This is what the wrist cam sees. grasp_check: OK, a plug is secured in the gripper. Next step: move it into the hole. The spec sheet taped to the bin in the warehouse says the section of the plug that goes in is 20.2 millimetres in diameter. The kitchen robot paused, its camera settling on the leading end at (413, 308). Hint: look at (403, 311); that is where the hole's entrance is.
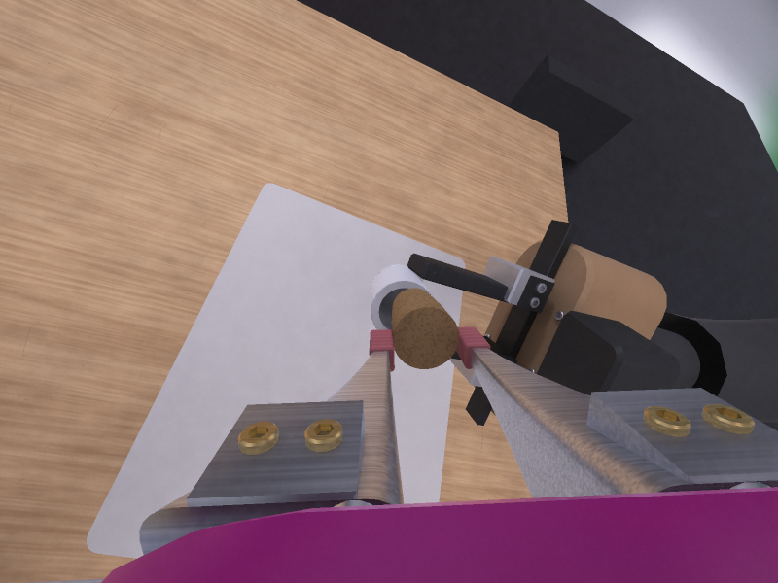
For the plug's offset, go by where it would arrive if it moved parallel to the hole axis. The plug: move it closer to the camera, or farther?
Farther
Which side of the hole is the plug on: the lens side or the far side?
the lens side
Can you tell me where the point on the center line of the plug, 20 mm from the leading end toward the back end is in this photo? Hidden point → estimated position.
(420, 325)
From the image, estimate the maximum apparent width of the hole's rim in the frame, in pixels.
49
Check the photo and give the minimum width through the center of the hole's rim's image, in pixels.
46
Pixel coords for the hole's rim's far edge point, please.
(410, 333)
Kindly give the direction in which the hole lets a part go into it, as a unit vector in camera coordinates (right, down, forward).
[-0.04, -0.26, 0.97]
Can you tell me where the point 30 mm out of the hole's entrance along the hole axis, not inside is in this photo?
(410, 339)
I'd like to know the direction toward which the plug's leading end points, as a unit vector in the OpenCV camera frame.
[-0.06, -0.25, 0.97]
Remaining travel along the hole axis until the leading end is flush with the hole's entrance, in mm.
4.7 mm
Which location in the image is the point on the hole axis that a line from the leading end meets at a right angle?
(404, 315)
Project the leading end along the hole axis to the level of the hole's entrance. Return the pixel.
(412, 305)
